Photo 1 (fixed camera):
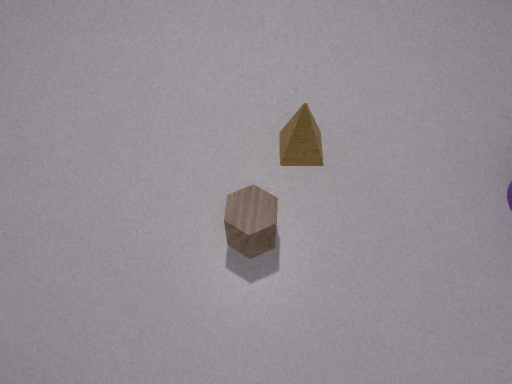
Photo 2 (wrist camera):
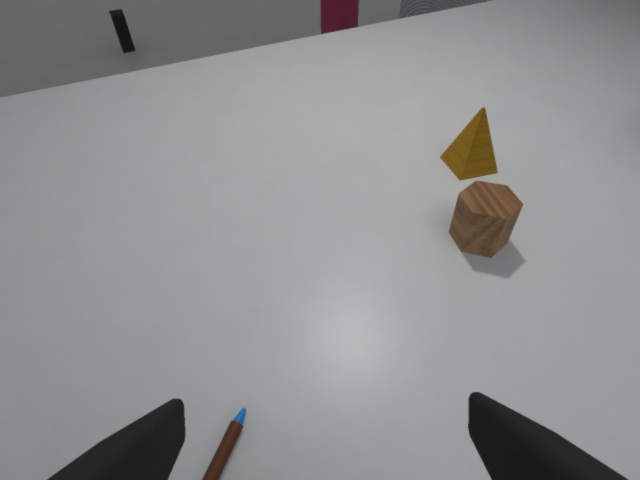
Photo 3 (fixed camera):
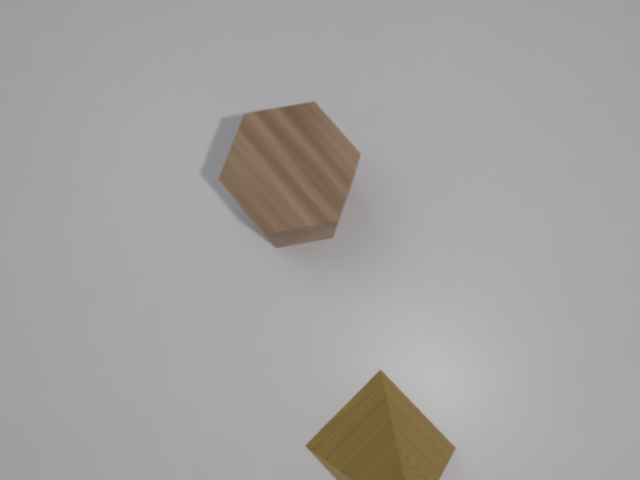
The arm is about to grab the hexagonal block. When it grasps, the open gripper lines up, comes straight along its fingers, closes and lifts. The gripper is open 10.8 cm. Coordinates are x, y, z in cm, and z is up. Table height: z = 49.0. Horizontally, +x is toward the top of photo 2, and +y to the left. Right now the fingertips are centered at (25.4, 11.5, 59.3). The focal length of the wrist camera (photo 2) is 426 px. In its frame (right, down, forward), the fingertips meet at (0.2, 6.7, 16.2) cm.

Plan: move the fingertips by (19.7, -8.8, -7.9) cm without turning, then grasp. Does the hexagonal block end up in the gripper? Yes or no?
No

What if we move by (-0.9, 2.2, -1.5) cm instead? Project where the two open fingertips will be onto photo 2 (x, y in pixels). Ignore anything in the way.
(133, 457) and (408, 452)

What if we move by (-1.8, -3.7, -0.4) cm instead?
(280, 474) and (584, 467)

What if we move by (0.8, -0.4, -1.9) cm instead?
(210, 419) and (463, 414)

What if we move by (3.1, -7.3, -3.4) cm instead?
(364, 382) and (586, 377)
